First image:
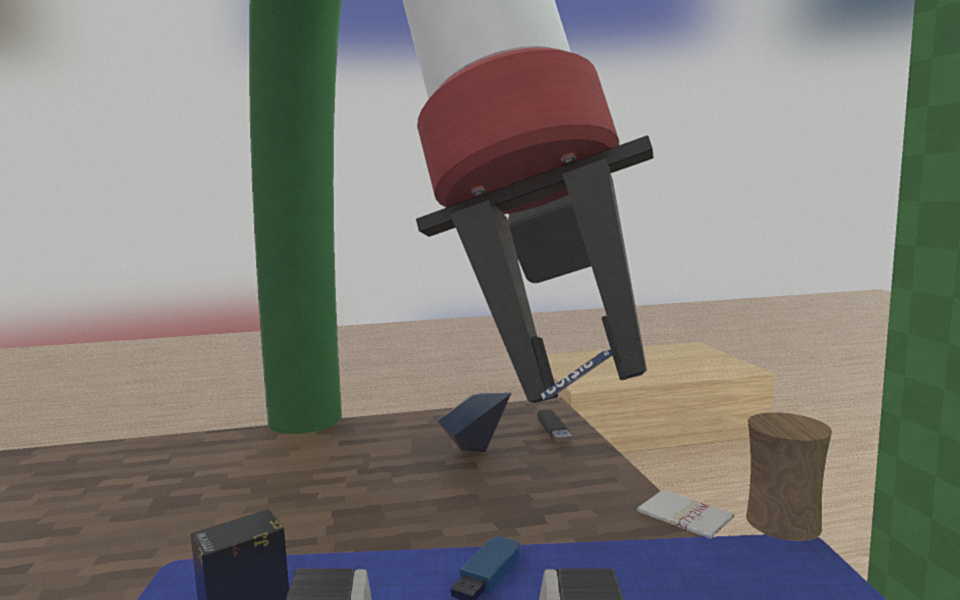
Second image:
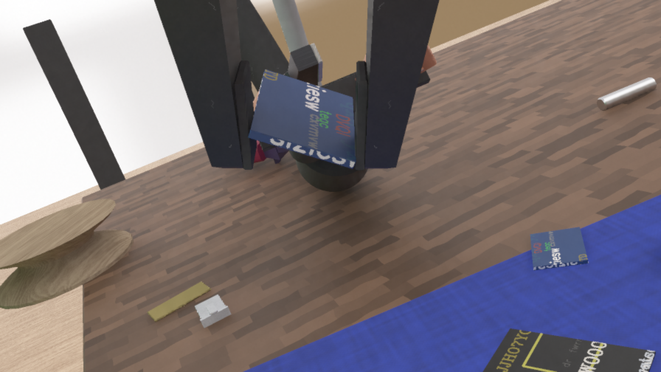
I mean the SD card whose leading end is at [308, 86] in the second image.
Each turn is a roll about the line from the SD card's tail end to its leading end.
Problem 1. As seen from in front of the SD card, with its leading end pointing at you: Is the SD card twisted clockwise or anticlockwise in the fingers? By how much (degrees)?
Anticlockwise, 19.2°

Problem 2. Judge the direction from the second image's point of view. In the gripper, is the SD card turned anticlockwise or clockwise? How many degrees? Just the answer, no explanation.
Clockwise, 19.2°
